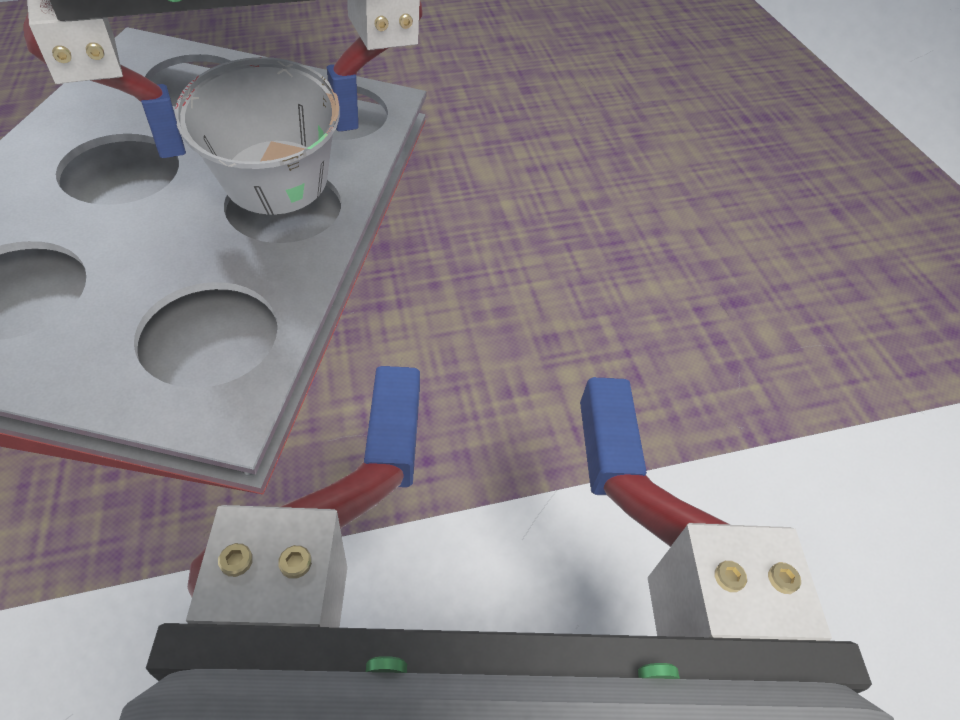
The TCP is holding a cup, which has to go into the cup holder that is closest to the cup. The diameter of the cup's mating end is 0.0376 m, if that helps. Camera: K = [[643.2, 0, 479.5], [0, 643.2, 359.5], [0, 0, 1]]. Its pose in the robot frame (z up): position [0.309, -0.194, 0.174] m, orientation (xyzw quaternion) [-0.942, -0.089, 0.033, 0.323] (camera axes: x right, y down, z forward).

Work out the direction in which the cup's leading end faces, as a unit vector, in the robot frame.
[-0.11, 0.12, -0.99]
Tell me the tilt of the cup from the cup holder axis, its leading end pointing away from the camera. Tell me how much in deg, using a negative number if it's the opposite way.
6
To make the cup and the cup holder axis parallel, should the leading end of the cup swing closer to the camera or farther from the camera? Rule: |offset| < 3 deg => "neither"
closer
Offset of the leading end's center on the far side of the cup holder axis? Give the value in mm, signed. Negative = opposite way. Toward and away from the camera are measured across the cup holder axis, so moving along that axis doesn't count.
7
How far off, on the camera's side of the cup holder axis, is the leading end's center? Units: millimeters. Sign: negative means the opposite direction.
-7
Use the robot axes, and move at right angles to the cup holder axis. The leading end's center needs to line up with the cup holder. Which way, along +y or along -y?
-y
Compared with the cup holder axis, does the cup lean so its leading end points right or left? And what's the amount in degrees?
right, 3 deg
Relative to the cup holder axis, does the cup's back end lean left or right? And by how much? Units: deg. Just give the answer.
left, 3 deg
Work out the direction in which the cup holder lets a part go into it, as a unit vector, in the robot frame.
[-0.12, 0.00, -0.99]
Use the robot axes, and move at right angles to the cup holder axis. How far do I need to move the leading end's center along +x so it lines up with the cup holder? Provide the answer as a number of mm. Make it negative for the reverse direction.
4
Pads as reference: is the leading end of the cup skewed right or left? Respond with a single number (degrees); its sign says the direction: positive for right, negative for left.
4
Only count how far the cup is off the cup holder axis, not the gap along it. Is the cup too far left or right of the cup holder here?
left
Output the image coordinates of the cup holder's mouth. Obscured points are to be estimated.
[283, 203]
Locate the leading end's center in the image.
[275, 176]
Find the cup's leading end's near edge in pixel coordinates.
[282, 213]
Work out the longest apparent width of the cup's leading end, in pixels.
104 px
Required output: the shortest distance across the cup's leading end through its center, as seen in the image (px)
73 px
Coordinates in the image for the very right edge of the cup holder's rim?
[340, 197]
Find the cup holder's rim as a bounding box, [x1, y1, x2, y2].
[223, 167, 341, 242]
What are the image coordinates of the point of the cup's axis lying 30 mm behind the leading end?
[258, 108]
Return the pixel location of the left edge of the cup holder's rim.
[223, 209]
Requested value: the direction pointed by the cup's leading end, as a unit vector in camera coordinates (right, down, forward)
[-0.09, 0.50, 0.86]
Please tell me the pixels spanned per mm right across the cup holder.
2.8
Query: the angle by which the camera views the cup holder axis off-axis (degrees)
50 deg
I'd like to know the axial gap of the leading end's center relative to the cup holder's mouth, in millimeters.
7 mm
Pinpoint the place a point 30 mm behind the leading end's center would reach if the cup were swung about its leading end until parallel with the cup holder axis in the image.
[263, 102]
